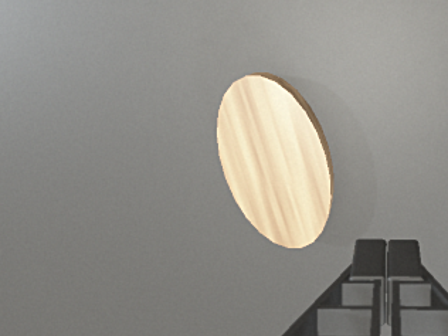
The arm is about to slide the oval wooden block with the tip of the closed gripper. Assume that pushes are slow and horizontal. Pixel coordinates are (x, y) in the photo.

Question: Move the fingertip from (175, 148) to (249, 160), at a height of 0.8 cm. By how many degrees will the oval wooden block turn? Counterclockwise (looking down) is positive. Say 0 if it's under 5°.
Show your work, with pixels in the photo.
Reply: In the photo, it goes mostly right.
The center of mass is at (278, 162).
The push's line passes through the center of mass.
Pushing right, through the center of mass, slides it with almost no turn.
Answer: 0
